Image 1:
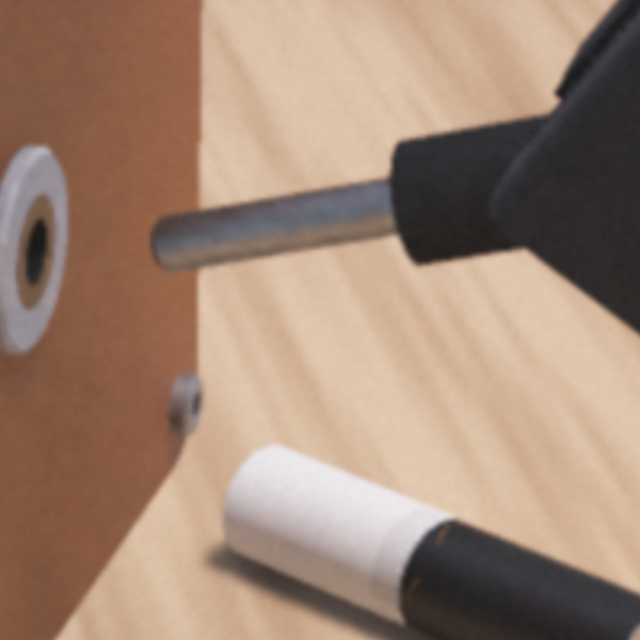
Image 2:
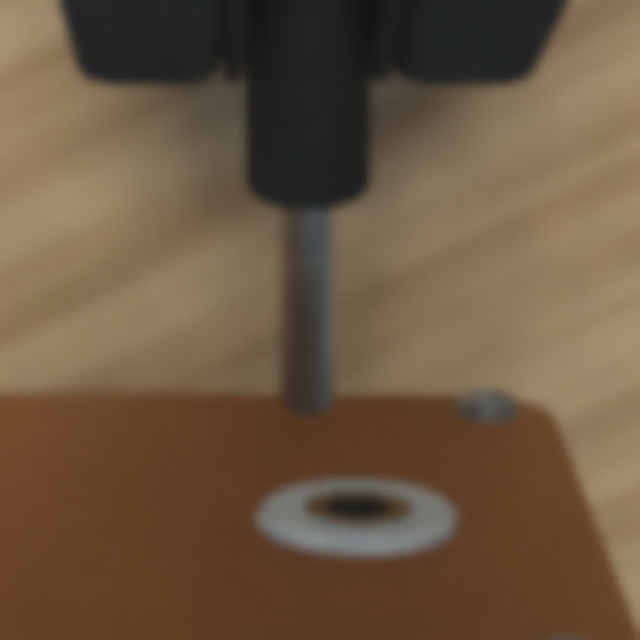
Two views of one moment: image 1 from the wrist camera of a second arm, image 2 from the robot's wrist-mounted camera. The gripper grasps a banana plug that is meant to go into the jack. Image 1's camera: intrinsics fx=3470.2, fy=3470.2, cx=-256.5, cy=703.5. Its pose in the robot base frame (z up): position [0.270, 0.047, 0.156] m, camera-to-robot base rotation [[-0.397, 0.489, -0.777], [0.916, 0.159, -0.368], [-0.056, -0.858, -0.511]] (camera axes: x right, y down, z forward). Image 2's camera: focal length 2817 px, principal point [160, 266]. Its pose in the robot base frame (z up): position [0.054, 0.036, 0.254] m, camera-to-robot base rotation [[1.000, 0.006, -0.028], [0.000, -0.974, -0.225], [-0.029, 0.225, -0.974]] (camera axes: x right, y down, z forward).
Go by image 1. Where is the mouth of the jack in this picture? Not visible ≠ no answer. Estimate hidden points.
[36, 252]
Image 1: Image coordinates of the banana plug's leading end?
[158, 246]
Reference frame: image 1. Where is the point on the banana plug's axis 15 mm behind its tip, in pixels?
[367, 210]
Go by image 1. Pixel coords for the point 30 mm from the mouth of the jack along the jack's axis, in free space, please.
[470, 303]
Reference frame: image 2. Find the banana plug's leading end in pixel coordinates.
[307, 405]
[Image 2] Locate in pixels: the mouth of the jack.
[358, 507]
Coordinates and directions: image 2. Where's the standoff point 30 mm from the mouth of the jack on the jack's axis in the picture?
[365, 96]
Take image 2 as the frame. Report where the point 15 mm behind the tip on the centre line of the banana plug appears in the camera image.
[308, 220]
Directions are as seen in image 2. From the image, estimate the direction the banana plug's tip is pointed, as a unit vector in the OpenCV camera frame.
[0.02, 0.87, 0.49]
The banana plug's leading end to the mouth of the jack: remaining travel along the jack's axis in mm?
7.6 mm
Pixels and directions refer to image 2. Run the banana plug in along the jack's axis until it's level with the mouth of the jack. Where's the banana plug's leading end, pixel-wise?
[306, 506]
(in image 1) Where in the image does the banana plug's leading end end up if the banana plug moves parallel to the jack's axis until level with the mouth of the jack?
[53, 234]
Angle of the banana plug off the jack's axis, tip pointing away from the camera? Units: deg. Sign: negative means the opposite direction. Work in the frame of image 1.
6
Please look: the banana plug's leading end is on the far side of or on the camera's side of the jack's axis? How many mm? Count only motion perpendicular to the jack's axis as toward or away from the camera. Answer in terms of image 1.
3.5 mm to the far side
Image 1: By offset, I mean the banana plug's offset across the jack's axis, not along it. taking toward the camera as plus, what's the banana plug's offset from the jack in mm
-3.5 mm
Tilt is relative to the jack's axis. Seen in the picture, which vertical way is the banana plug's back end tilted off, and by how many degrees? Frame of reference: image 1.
Up, 15°
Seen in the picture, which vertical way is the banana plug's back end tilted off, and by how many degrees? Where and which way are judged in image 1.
Up, 15°
